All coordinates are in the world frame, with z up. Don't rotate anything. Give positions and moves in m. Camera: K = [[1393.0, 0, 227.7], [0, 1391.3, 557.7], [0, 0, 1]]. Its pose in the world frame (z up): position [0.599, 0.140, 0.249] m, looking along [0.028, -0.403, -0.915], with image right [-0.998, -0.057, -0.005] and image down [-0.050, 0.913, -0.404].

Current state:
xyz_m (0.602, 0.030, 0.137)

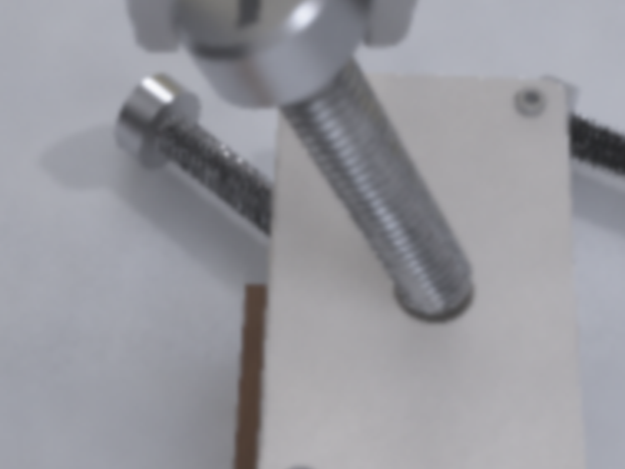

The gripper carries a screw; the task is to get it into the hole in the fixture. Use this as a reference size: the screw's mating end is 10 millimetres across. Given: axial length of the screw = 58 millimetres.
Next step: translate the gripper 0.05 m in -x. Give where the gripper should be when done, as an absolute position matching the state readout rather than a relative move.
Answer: (0.552, 0.030, 0.137)
